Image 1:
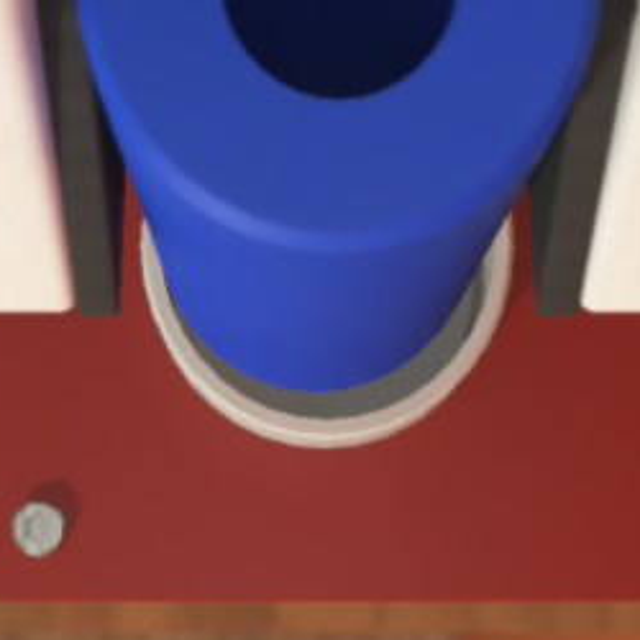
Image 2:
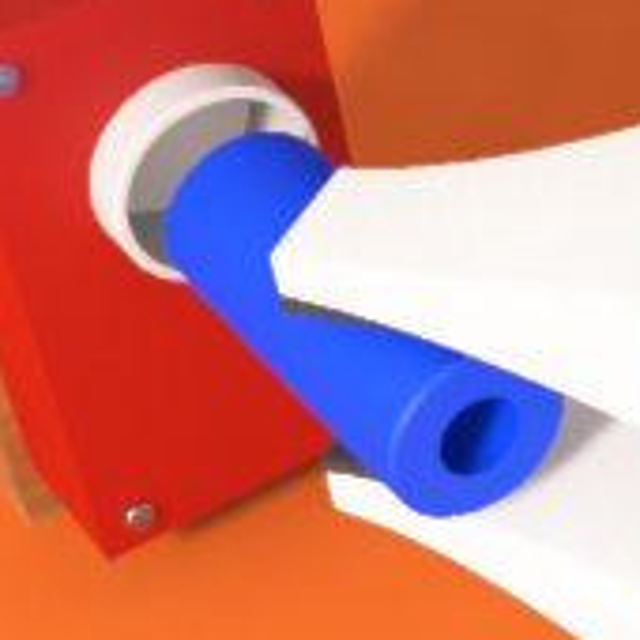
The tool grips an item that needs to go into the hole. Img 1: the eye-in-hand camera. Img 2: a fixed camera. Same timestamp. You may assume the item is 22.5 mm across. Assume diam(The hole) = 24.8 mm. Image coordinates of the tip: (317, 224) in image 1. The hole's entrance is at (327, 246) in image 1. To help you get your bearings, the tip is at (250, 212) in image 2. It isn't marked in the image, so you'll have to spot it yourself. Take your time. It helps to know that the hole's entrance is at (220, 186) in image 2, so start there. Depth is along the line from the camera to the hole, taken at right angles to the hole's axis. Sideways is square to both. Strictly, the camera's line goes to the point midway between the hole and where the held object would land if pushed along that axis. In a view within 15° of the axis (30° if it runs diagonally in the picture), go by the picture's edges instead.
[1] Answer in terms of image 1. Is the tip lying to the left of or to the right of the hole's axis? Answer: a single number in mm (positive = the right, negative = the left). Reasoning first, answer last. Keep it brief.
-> Tip at (317, 224), hole at (327, 246)
Gap along the axis ≈ 8.4 mm
Pushed straight in, it lands at (315, 247)
Its miss has a component of 11.8 px to the left
Scale that way ≈ 13.48 px/mm
Offset = 11.8 / 13.48 = 0.9 mm
Final answer: -0.9
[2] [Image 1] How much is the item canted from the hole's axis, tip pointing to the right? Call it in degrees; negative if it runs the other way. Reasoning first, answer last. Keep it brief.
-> Tip at (317, 224)
50 mm back along its center line: (336, 3)
If it were straight, that would be at (335, 4)
The difference has a component of 1.5 px to the right
At about 22.4 px/mm, that's 1.5 / 22.4 = 0.1 mm
Its tail end leans asin(0.1 / 50) = 0° that way
Final answer: 0
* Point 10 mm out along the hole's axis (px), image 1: (330, 219)
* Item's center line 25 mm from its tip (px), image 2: (349, 309)
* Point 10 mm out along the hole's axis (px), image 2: (258, 223)
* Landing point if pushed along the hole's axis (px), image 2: (218, 181)
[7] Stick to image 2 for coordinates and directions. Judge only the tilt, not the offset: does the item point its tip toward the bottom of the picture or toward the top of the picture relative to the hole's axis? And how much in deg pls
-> 0°
